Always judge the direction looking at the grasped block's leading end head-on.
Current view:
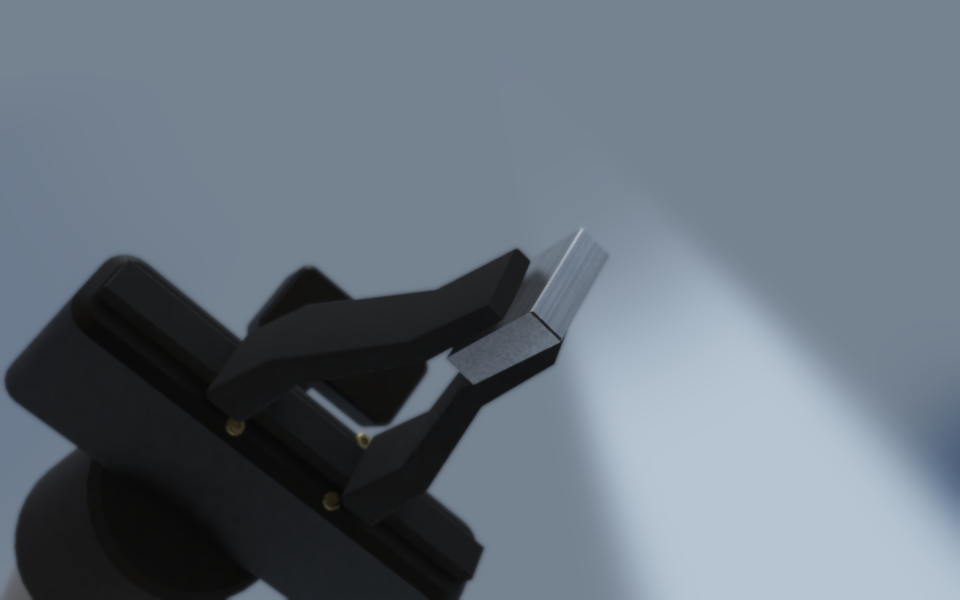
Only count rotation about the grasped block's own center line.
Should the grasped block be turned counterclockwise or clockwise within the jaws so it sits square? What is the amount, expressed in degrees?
Counterclockwise, 4 degrees

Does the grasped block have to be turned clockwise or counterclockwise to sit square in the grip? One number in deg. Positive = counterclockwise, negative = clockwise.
4
